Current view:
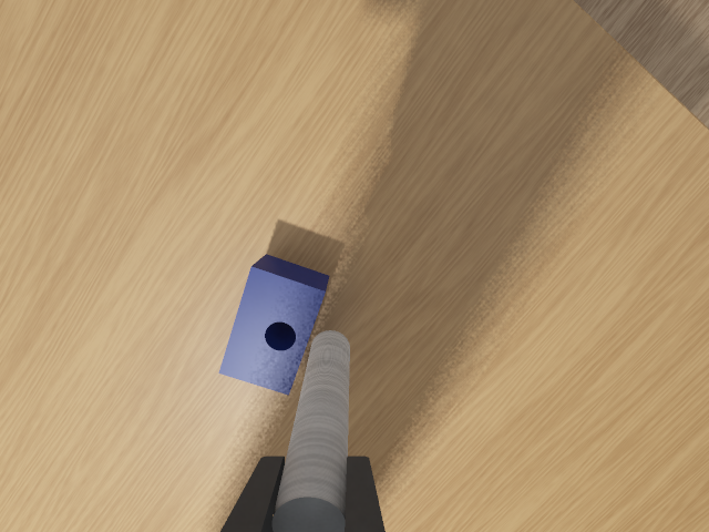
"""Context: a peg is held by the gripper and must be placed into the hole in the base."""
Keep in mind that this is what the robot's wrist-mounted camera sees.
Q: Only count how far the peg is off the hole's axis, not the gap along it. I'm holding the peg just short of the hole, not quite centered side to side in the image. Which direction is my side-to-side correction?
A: Leftward.
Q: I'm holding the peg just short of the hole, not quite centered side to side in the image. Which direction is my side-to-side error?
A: Rightward.
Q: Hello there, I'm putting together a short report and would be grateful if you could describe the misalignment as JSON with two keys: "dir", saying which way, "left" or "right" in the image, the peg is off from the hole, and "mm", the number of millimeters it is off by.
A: {"dir": "right", "mm": 24}
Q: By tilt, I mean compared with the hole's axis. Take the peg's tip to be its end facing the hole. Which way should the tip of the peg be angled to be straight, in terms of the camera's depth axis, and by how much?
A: Away from the camera, 4.2°
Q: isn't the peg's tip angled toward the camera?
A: yes
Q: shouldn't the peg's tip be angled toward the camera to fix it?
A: no
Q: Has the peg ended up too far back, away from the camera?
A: No
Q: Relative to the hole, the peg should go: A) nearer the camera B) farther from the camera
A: B
